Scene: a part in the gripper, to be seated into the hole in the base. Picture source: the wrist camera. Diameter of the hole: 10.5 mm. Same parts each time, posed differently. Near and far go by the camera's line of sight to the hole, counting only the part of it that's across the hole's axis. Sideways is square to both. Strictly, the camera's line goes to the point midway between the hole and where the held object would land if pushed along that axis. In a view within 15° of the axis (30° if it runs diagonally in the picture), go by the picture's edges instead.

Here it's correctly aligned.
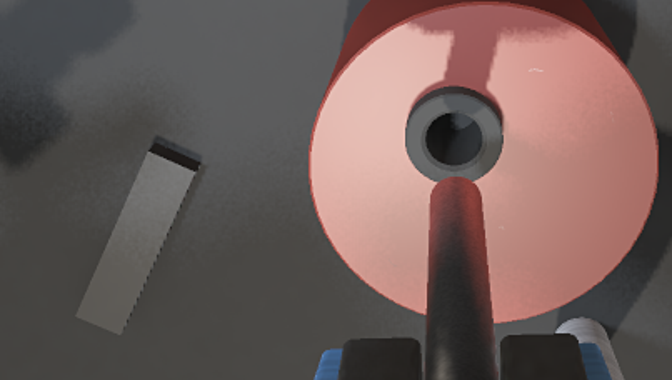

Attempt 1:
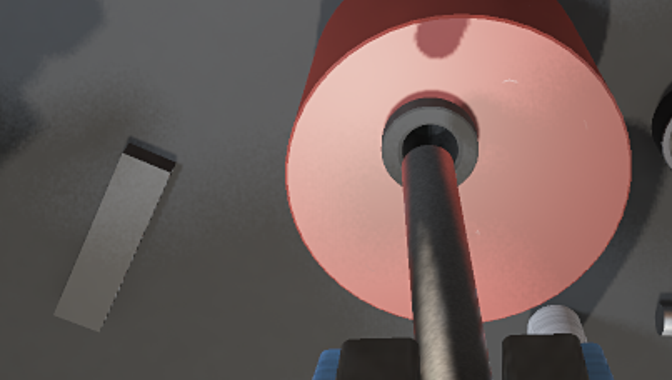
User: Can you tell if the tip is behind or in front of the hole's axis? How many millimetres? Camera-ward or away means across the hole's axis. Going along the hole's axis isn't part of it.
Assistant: 9.6 mm in front
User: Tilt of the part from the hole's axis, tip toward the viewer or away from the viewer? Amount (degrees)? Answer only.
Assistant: 4 deg toward
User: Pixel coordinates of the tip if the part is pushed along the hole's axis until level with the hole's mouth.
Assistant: (425, 104)
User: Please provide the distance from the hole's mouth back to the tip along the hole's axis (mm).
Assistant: 24.9

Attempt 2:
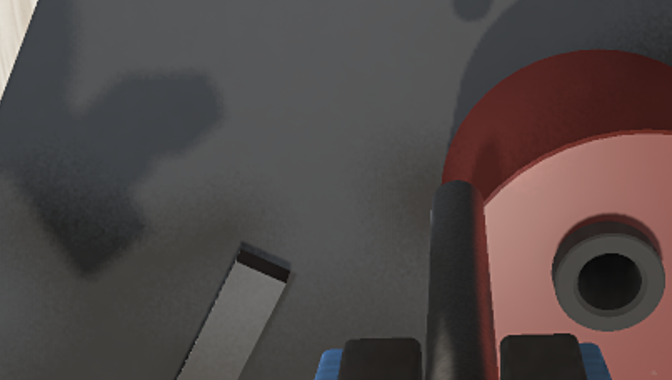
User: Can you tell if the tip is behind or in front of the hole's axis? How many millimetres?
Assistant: 19.6 mm in front
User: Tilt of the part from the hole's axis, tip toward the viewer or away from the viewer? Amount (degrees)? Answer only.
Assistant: 0 deg
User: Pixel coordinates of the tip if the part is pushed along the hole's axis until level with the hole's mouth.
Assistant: (457, 201)
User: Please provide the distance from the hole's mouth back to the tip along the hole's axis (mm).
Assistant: 1.1

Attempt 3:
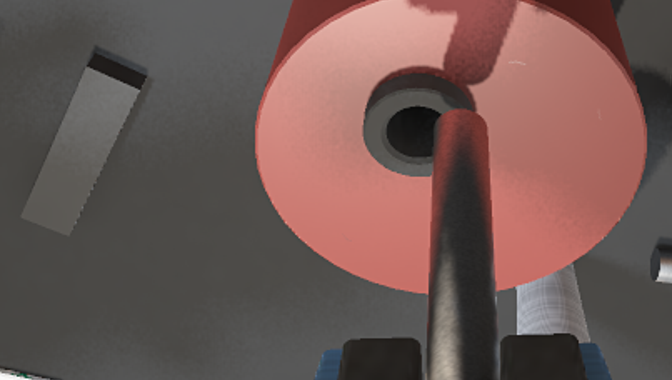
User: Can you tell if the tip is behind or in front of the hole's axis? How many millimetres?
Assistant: 6.6 mm in front
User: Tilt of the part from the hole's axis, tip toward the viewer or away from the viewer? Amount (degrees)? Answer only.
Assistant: 0 deg
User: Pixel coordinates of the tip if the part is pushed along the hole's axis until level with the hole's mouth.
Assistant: (460, 103)
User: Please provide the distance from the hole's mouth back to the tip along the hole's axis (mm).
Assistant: 7.2

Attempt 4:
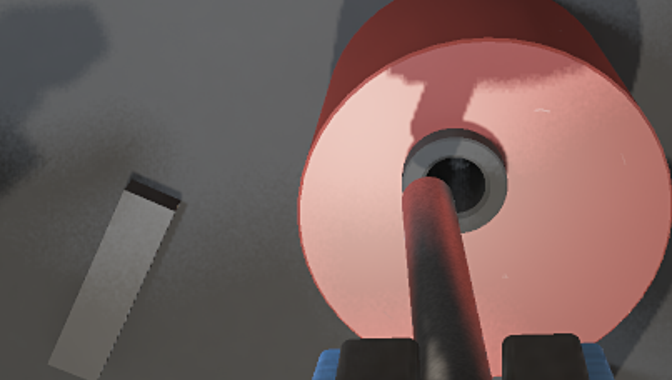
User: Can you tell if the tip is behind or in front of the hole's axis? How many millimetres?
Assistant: 3.3 mm in front
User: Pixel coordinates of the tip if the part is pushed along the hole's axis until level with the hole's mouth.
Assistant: (427, 170)
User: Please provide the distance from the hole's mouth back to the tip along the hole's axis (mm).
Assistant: 11.2

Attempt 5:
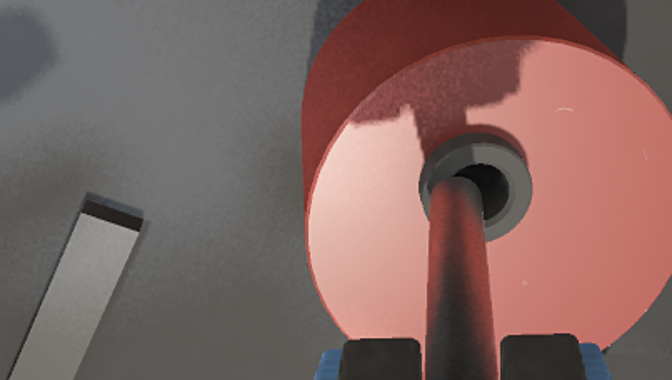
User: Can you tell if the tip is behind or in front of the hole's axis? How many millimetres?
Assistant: 1.9 mm in front
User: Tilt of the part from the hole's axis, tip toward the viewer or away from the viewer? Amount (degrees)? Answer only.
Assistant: 5 deg away
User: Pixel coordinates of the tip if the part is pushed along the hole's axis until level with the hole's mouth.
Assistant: (453, 194)
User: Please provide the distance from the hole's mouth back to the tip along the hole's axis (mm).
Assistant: 2.0

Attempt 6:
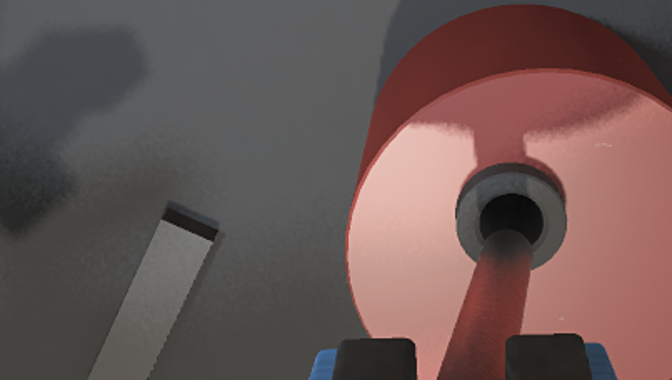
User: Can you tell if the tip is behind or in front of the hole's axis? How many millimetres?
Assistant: 2.9 mm behind
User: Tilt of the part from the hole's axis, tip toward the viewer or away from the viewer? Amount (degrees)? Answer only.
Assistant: 11 deg away
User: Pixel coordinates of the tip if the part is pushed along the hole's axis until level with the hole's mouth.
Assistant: (505, 242)
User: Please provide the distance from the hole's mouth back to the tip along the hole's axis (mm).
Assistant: 3.9
